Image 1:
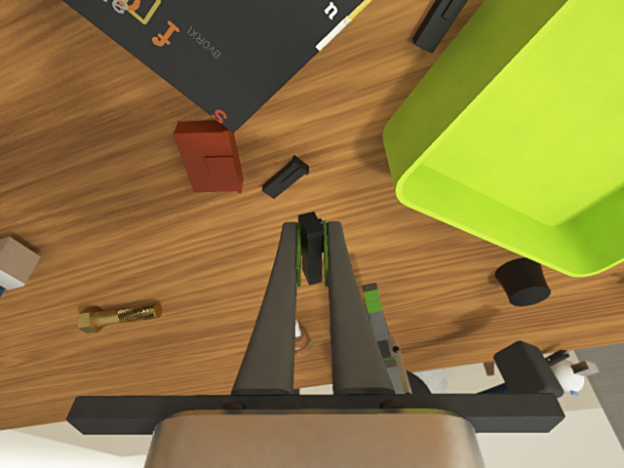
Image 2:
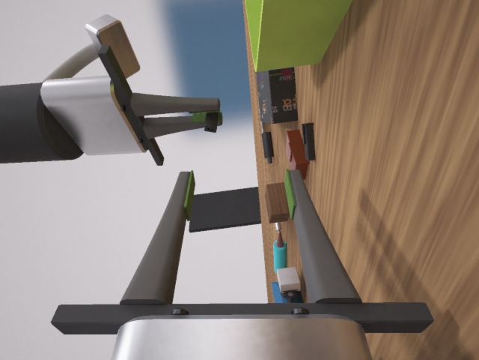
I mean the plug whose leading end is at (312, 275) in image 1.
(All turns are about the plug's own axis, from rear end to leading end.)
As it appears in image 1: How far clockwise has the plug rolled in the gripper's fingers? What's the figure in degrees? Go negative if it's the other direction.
-19
